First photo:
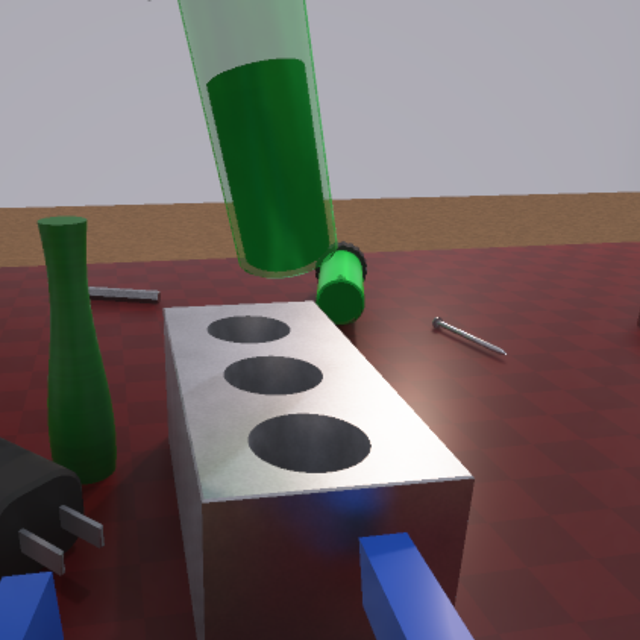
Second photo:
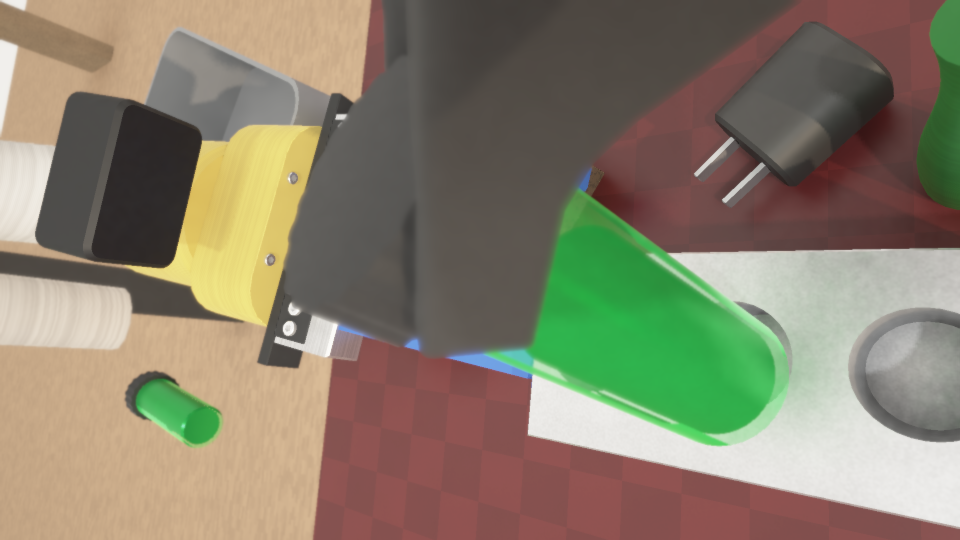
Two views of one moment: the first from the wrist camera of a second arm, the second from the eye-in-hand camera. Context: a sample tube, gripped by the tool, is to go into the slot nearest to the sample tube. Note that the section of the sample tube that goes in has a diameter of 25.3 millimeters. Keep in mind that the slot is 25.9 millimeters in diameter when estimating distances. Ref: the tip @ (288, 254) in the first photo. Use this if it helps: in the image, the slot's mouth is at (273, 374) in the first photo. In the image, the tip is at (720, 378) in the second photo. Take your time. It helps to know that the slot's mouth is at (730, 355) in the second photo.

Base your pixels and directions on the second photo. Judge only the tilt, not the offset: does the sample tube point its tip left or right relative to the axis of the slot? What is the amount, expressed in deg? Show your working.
Tip at (720, 378)
50 mm back along its center line: (541, 277)
If it were straight, that would be at (595, 376)
The difference has a component of 62.1 px left
At about 6.85 px/mm, that's 62.1 / 6.85 = 9.1 mm
Its rear end leans asin(9.1 / 50) = 10° that way, so its tip points right
Answer: 10 degrees right
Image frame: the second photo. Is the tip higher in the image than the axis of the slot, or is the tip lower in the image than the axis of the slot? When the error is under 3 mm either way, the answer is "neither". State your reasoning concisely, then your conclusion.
Tip at (720, 378), slot at (730, 355)
Gap along the axis ≈ 29.9 mm
Pushed straight in, it lands at (759, 378)
Its miss has a component of 23.2 px down in the image
Scale that way ≈ 4.42 px/mm
Offset = 23.2 / 4.42 = 5.2 mm
Answer: Lower
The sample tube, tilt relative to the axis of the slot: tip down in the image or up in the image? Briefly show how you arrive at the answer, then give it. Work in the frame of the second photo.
Tip at (720, 378)
50 mm back along its center line: (541, 277)
If it were straight, that would be at (595, 376)
The difference has a component of 104.6 px up in the image
At about 7.79 px/mm, that's 104.6 / 7.79 = 13.4 mm
Its rear end leans asin(13.4 / 50) = 16° that way, so its tip points down in the image
Answer: Down
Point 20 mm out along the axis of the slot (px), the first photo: (275, 300)
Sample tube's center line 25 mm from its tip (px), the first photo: (270, 159)
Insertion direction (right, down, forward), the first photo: [0.00, 0.93, 0.38]
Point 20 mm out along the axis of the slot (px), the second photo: (703, 352)
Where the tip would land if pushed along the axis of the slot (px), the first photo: (284, 364)
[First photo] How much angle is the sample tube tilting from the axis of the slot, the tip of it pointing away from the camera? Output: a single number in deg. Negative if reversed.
16
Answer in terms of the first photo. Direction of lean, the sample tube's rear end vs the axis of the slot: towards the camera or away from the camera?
Towards
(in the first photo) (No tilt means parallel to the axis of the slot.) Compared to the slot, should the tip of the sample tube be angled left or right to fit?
Left.
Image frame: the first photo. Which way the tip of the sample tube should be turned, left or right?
It should be turned to the left.
